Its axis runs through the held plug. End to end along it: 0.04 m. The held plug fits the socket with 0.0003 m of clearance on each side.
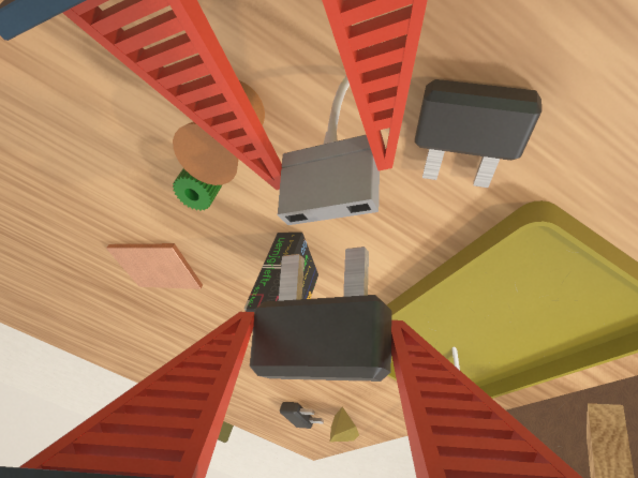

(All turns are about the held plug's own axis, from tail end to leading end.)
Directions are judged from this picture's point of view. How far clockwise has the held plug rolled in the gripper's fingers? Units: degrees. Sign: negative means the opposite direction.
-23
